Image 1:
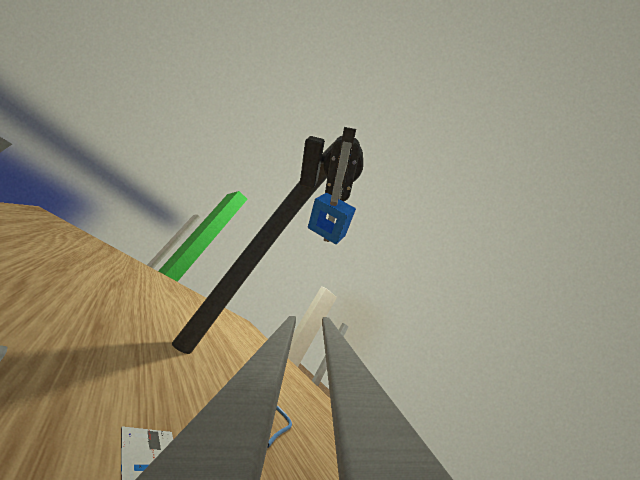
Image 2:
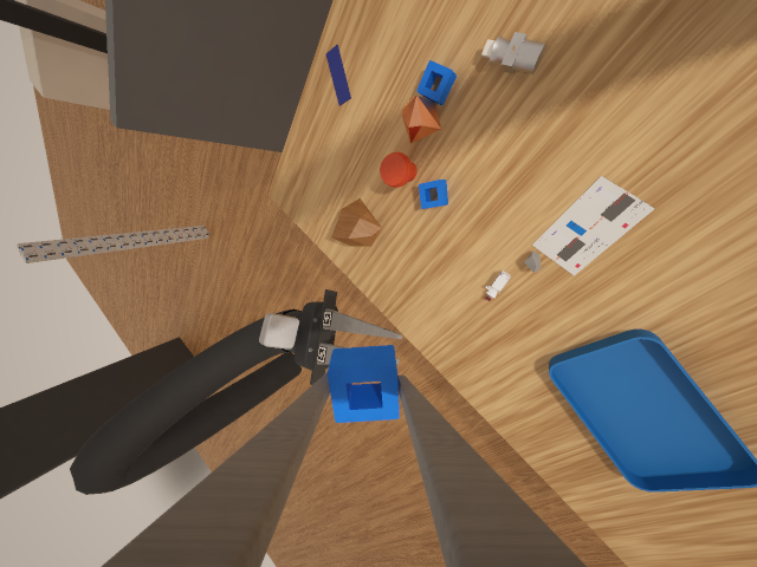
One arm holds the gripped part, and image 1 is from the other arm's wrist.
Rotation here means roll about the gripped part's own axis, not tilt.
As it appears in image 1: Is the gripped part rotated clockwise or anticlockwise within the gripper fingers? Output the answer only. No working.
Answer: clockwise
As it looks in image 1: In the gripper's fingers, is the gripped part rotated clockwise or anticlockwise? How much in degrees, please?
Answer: 7° clockwise
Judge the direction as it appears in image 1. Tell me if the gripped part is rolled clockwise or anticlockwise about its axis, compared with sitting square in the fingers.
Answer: clockwise
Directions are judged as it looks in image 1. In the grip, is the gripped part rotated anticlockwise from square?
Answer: no
